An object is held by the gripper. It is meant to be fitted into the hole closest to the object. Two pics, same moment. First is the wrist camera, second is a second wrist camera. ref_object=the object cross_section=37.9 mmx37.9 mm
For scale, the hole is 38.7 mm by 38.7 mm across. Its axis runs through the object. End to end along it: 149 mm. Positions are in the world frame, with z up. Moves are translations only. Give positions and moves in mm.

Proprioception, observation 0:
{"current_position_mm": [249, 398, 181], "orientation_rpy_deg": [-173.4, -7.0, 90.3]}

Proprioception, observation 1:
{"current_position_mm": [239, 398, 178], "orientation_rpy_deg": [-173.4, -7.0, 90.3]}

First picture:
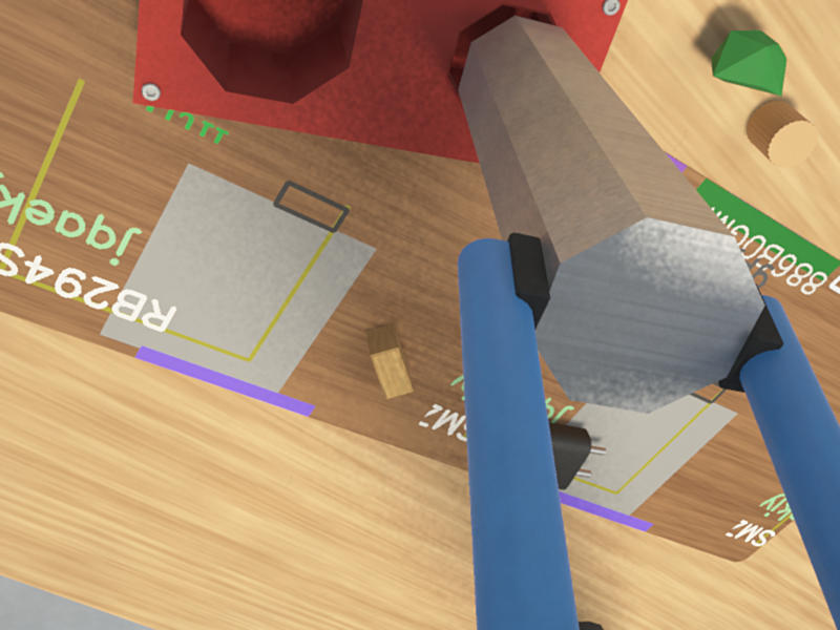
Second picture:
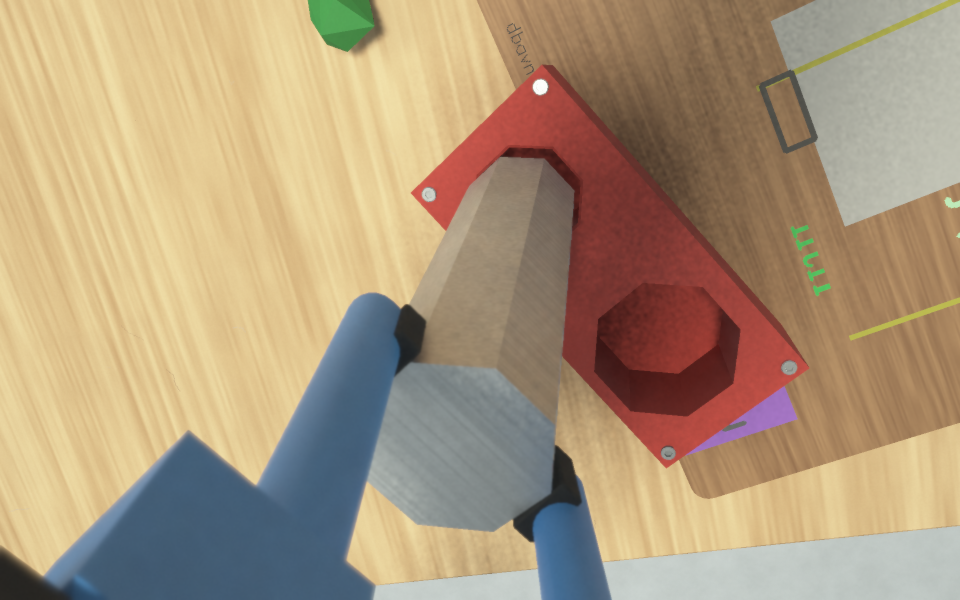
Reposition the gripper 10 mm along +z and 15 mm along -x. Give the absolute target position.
[224, 398, 188]
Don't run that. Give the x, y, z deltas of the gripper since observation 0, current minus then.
[-10, 0, -3]
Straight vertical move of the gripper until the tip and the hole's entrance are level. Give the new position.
[239, 398, 163]
